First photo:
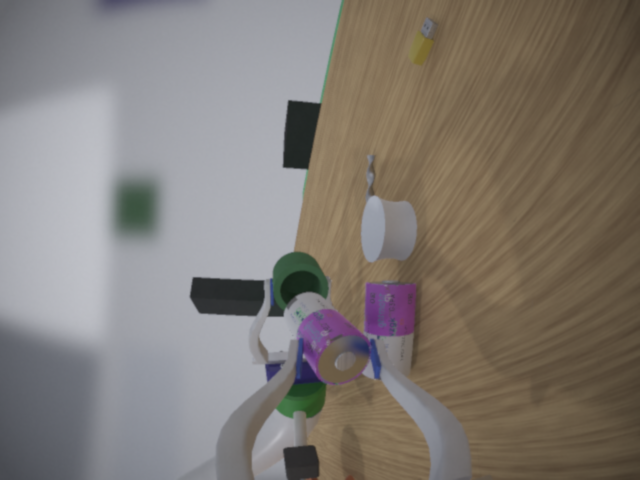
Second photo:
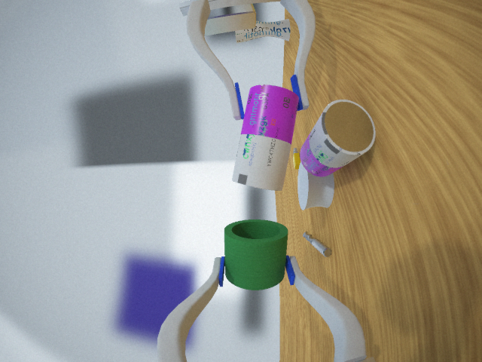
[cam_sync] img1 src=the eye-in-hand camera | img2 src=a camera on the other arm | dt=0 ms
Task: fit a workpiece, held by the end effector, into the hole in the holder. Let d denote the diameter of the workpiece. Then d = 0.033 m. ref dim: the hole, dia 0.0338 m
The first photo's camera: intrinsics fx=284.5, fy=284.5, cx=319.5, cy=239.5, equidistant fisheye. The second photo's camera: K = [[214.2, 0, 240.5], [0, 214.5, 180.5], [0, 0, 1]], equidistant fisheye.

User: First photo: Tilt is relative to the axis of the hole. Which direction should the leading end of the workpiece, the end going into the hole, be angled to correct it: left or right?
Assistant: right
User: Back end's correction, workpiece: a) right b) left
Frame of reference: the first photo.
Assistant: b
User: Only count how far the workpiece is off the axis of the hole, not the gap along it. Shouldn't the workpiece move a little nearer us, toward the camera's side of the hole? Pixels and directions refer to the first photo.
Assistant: Yes
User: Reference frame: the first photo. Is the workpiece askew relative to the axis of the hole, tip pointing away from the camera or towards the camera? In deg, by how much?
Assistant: 0 deg
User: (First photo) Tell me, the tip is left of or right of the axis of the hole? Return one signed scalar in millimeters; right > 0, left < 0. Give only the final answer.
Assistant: -1
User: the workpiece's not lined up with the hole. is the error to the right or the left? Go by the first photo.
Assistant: to the left
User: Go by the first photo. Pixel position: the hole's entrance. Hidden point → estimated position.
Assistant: (301, 290)
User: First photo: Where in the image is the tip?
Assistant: (306, 314)
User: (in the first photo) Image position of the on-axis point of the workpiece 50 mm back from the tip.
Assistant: (336, 350)
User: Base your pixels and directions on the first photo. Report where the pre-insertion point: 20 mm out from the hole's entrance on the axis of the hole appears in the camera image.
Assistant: (304, 301)
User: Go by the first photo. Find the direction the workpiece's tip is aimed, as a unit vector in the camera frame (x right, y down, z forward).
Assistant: [-0.36, -0.17, 0.92]
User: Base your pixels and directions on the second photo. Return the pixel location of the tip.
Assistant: (256, 185)
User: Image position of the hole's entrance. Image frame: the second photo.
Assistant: (256, 229)
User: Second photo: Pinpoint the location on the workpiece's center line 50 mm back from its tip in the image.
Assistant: (271, 109)
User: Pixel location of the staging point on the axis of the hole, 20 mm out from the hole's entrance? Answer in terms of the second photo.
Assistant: (256, 201)
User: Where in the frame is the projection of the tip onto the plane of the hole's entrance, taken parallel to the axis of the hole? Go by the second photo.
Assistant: (256, 231)
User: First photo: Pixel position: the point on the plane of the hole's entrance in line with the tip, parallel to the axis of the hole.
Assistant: (301, 295)
